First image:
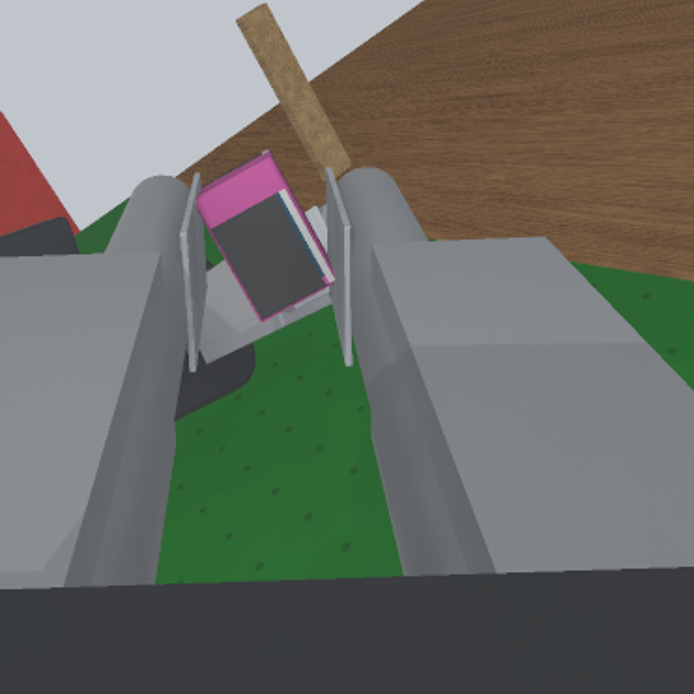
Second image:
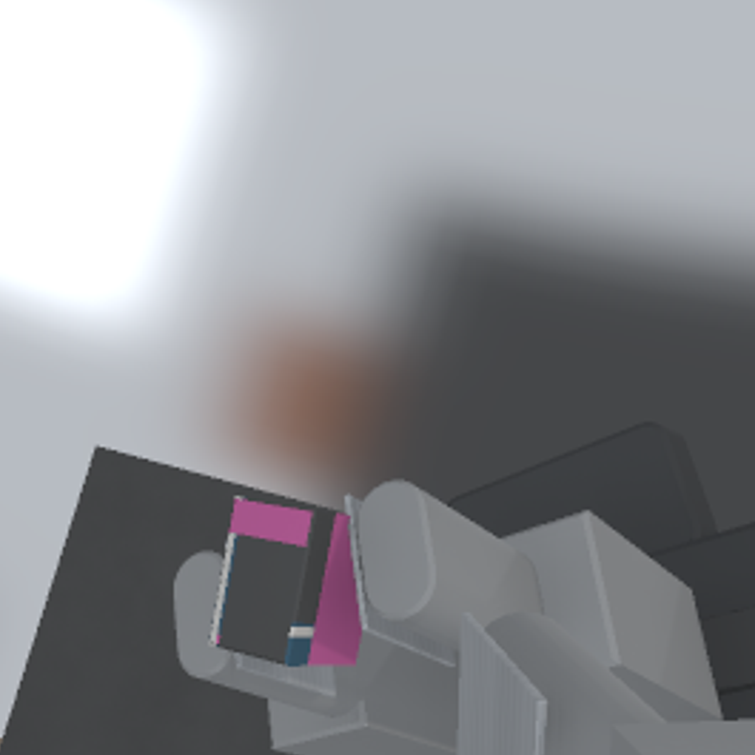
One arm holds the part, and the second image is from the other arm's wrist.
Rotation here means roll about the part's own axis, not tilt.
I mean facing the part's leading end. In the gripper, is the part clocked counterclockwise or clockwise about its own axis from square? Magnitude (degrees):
clockwise, 26.8 degrees
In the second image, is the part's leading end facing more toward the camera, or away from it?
toward
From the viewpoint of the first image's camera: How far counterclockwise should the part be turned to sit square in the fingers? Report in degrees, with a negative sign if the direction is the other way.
-26.8
